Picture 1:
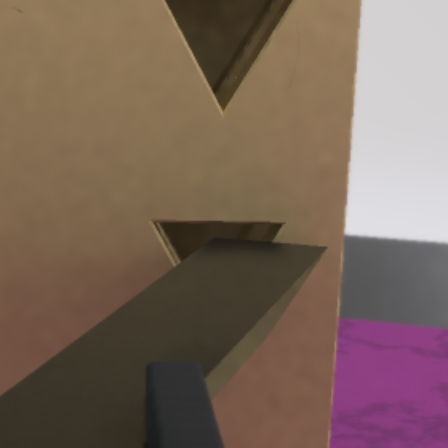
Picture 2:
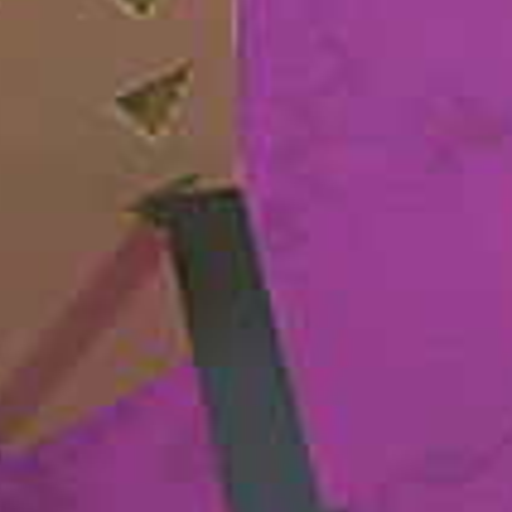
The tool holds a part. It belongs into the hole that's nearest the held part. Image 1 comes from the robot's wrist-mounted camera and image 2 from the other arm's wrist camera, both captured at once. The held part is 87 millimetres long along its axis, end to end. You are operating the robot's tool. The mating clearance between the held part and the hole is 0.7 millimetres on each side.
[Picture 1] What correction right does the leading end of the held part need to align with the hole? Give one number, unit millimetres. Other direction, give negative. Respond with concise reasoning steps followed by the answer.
Tip at (270, 273), hole at (216, 260)
Gap along the axis ≈ 2.5 mm
Pushed straight in, it lands at (268, 269)
Its miss has a component of 51.8 px right
Scale that way ≈ 7.1 px/mm
Offset = 51.8 / 7.1 = 7.3 mm
So: -7.3

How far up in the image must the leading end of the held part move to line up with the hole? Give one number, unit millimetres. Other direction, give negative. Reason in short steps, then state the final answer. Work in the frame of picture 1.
Tip at (270, 273), hole at (216, 260)
Gap along the axis ≈ 2.5 mm
Pushed straight in, it lands at (268, 269)
Its miss has a component of 8.5 px down in the image
Scale that way ≈ 6.94 px/mm
Offset = 8.5 / 6.94 = 1.2 mm
So: 1.2

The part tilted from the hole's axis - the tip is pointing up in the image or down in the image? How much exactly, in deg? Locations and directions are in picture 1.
Up, 1 degree
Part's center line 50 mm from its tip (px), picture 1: (158, 381)
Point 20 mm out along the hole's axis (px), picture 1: (232, 295)
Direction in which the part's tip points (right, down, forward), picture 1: [0.35, -0.27, 0.90]
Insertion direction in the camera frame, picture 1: [-0.02, -0.28, 0.96]
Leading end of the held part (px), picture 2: (200, 201)
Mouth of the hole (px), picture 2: (162, 206)
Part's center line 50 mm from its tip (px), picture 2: (253, 428)
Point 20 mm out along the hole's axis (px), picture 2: (216, 278)
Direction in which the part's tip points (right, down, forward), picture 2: [-0.22, -0.75, 0.62]
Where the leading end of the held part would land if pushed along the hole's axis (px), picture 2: (194, 193)
